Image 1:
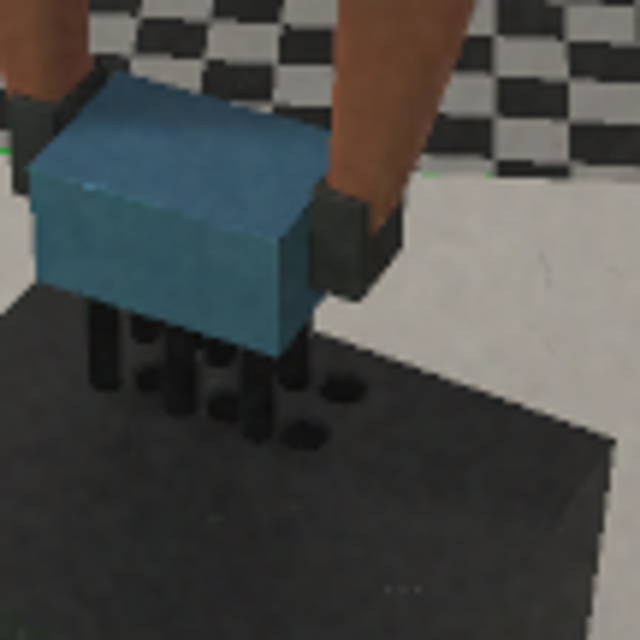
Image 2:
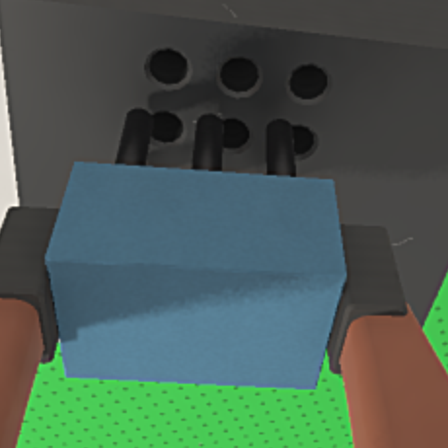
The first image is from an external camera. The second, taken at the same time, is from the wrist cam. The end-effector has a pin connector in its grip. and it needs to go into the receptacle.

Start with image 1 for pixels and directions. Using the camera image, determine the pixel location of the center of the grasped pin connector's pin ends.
(200, 381)
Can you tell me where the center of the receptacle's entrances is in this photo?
(250, 381)
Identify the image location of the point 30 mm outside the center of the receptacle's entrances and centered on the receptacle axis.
(255, 212)
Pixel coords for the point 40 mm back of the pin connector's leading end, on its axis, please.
(195, 153)
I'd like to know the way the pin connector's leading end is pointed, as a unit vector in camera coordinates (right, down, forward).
[0.02, 0.74, 0.67]
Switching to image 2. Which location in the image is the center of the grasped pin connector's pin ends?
(208, 153)
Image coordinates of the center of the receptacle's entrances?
(235, 107)
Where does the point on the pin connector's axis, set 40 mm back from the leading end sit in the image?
(194, 331)
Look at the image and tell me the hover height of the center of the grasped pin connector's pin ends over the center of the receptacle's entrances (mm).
3.7 mm
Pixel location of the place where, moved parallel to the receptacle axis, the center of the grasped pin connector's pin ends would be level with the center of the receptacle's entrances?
(208, 141)
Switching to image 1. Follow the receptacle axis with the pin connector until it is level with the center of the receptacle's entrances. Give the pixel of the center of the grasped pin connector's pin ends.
(200, 401)
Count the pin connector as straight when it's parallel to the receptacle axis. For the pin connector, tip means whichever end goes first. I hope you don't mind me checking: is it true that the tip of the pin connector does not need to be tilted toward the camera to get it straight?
No
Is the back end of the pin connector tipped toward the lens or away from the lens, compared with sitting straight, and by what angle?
Toward the lens, 2°
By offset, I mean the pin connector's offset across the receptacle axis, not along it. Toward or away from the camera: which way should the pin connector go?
Away from the camera
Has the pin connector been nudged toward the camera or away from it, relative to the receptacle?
Toward it
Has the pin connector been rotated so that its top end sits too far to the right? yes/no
no
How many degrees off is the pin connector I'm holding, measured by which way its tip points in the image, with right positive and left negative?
2°
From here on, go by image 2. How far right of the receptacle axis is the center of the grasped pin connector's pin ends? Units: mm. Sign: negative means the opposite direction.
-4.6
